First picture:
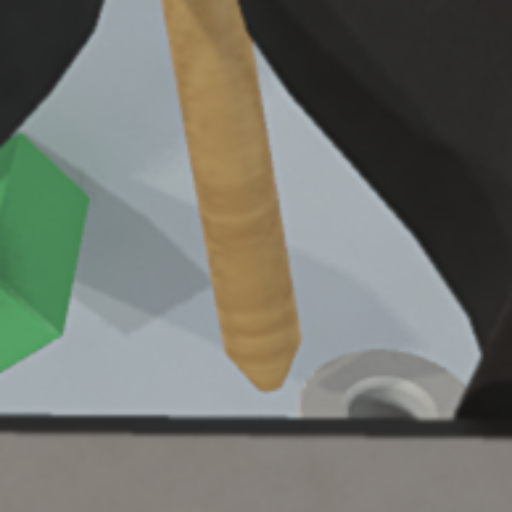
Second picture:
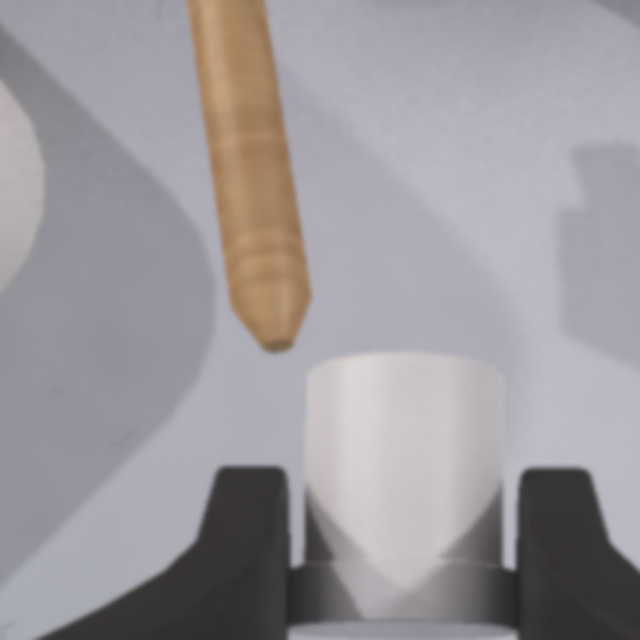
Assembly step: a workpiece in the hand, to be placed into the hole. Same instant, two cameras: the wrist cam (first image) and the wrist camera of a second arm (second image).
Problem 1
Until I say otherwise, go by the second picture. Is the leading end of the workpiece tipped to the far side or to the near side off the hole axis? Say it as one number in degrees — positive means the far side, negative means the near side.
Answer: -10
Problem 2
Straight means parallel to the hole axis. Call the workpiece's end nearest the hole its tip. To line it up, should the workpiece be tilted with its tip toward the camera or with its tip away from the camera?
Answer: Tilt it 10° with its tip away from the camera.
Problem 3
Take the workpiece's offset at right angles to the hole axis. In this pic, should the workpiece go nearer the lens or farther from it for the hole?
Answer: Nearer
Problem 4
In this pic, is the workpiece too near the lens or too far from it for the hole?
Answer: Too far
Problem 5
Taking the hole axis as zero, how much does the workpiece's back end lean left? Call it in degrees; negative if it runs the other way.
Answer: 9
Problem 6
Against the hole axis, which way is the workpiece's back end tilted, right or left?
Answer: Left
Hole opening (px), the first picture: (389, 410)
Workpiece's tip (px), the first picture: (269, 383)
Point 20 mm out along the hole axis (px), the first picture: (401, 247)
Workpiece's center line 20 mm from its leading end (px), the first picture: (238, 202)
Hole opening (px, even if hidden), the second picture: (405, 375)
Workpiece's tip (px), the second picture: (278, 346)
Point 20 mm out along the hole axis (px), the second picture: (407, 171)
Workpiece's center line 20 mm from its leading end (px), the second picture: (250, 161)
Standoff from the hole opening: 2.8 mm
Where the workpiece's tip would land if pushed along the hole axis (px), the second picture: (277, 375)
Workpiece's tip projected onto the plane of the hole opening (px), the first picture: (268, 405)
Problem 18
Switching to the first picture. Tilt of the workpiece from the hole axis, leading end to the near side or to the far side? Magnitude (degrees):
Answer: 8 degrees to the near side
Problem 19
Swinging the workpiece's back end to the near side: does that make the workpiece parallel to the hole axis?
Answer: Yes
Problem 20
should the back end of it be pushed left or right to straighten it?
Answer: right
